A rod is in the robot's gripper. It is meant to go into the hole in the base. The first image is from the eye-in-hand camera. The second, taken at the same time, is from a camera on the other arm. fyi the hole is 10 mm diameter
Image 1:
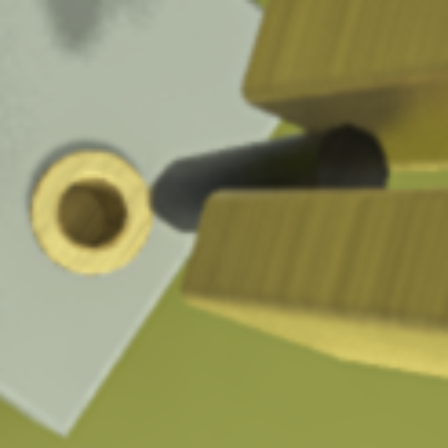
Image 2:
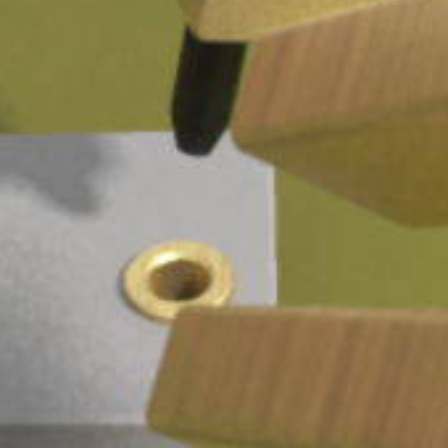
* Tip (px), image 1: [166, 199]
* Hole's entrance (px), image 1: [93, 211]
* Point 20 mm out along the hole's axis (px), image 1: [126, 200]
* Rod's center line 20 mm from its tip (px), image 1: [257, 184]
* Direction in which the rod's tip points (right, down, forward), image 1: [-0.52, 0.08, 0.85]
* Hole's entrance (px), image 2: [178, 276]
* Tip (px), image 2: [194, 147]
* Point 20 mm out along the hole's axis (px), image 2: [172, 179]
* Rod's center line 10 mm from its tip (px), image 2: [206, 87]
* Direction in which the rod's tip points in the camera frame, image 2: [-0.16, 0.81, 0.57]
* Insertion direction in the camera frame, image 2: [0.05, 0.72, 0.70]
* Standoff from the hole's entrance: 24.2 mm
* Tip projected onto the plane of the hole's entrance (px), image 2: [200, 266]
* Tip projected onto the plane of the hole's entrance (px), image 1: [121, 212]

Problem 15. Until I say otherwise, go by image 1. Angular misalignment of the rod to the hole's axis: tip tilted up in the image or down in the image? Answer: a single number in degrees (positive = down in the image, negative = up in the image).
0.7

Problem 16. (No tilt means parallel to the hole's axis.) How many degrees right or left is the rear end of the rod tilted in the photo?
15.1° right.

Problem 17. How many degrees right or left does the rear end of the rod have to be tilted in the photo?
15.1° left.

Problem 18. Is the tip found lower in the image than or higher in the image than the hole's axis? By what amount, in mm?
0.1 mm lower

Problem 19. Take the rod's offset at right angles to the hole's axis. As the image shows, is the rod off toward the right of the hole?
Yes

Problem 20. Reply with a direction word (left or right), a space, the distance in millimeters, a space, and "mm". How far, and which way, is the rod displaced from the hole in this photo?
right 4.0 mm
